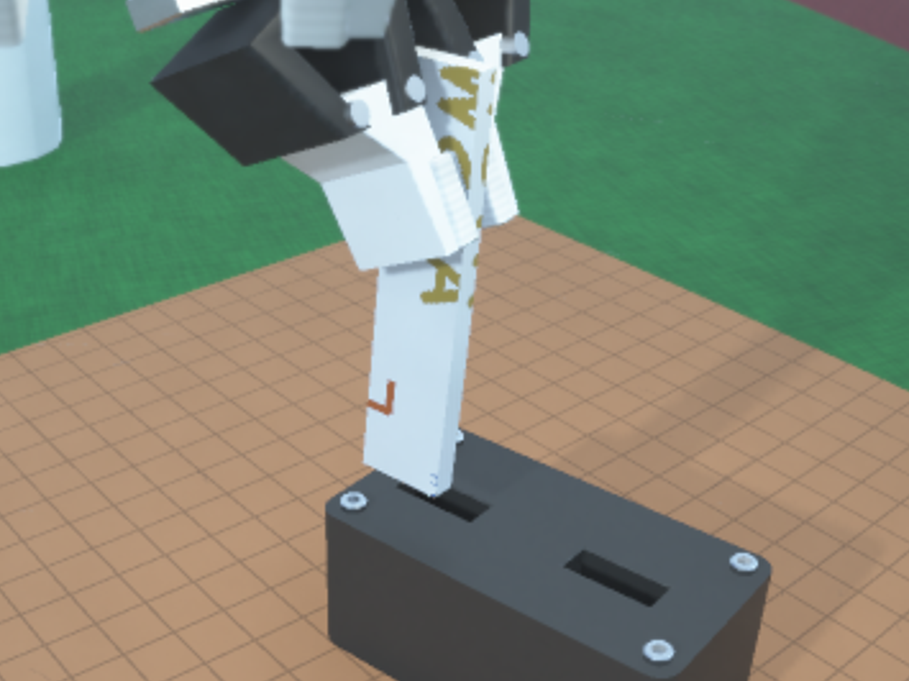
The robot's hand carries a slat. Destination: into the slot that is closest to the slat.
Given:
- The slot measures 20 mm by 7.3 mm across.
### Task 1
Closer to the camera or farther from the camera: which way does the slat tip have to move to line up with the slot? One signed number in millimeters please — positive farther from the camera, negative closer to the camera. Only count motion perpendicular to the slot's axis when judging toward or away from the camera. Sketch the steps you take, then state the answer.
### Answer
Bottom at [406, 475], slot at [442, 495]
Gap along the axis ≈ 10.4 mm
Pushed straight in, it lands at [405, 517]
Its miss has a component of 22.9 px closer to the camera
Scale that way ≈ 2.82 px/mm
Offset = 22.9 / 2.82 = 8.1 mm
Answer: 8.1
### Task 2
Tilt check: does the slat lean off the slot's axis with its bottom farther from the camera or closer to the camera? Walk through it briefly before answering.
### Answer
Bottom at [406, 475]
50 mm back along its center line: [429, 242]
If it were straight, that would be at [406, 245]
The difference has a component of 3.4 px farther from the camera
At about 2.27 px/mm, that's 3.4 / 2.27 = 1.5 mm
Its back end leans asin(1.5 / 50) = 2° that way, so its bottom points closer to the camera
Answer: Closer
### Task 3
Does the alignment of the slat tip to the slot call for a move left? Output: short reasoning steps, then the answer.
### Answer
Bottom at [406, 475], slot at [442, 495]
Gap along the axis ≈ 10.4 mm
Pushed straight in, it lands at [405, 517]
Its miss has a component of 36.3 px left
Scale that way ≈ 4.86 px/mm
Offset = 36.3 / 4.86 = 7.5 mm
Answer: No
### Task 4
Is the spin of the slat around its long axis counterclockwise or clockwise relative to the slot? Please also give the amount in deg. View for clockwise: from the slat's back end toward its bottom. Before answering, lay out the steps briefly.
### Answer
Across its bottom, its midline runs from [370, 458] to [442, 492]
Matched to the slot, that would run from [372, 457] to [441, 493]
So it's rolled about 3° counterclockwise
Answer: 3° counterclockwise
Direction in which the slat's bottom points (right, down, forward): [-0.02, 0.91, 0.41]
